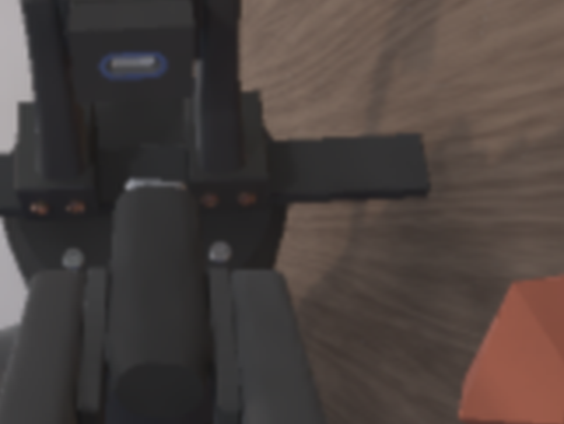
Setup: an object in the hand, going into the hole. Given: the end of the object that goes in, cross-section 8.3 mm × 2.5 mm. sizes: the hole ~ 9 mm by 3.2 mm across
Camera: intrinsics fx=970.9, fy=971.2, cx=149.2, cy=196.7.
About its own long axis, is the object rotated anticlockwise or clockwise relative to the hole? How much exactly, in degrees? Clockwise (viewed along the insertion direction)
6 degrees clockwise
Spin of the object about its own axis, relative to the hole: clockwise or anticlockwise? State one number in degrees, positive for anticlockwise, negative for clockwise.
-6
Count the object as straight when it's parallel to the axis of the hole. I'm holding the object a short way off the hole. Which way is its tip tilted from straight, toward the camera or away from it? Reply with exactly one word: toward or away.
away
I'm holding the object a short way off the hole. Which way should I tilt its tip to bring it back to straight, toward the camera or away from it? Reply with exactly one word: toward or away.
toward
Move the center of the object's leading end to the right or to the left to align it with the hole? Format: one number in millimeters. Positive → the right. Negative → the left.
-3
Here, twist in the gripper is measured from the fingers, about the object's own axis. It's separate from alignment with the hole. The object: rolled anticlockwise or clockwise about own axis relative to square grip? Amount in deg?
4 degrees clockwise
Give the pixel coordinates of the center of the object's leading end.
(156, 188)
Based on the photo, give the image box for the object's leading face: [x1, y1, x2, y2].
[126, 179, 186, 197]
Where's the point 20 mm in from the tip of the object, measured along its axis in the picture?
(157, 261)
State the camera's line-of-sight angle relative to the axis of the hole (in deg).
34
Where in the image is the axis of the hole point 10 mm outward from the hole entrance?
(134, 102)
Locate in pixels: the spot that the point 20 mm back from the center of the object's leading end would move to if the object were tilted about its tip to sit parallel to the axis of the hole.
(162, 297)
